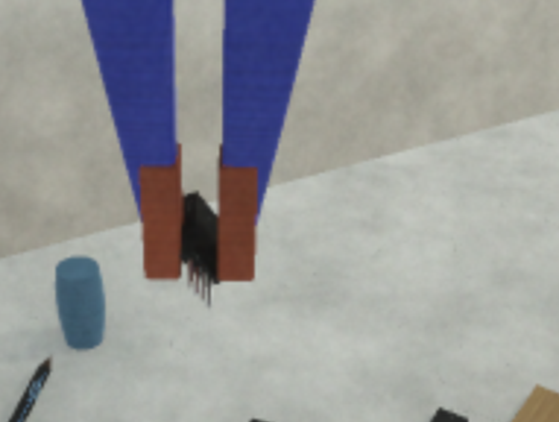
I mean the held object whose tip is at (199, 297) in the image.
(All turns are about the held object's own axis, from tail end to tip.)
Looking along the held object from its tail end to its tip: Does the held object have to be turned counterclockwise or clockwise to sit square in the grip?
Counterclockwise
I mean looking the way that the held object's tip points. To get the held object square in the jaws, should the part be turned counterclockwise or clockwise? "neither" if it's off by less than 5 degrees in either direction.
Counterclockwise
